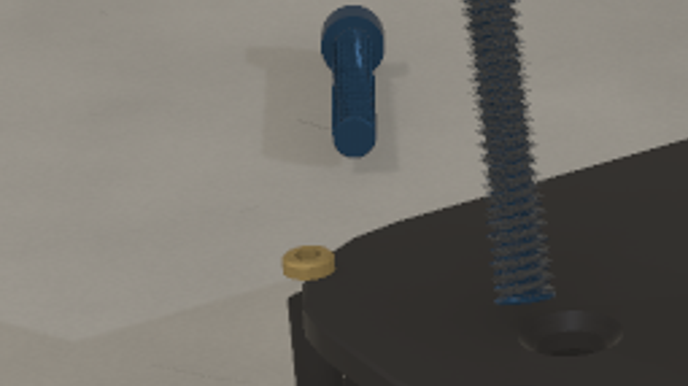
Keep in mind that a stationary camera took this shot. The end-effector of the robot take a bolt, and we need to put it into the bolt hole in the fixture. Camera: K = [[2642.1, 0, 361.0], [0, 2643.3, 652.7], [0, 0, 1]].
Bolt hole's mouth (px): x=570, y=333
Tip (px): x=525, y=301
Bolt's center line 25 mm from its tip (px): x=493, y=30
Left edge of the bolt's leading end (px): x=495, y=305
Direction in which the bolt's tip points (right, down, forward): [0.13, 0.97, 0.20]
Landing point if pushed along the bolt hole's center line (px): x=526, y=323
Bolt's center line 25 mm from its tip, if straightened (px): x=513, y=44
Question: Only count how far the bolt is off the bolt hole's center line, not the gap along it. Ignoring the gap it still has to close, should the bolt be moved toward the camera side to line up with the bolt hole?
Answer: Yes
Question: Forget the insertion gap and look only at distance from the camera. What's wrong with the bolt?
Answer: Too far from the camera.
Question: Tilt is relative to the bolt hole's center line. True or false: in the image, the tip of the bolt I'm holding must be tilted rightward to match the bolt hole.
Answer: False
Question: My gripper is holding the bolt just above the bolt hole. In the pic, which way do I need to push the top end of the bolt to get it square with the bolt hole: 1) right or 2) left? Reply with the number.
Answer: 1
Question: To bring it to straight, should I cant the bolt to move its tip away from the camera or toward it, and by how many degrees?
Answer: Tip away from the camera, 20°
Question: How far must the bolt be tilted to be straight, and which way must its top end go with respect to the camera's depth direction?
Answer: 20 degrees, top end toward the camera
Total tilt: 20°
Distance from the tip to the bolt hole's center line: 5 mm
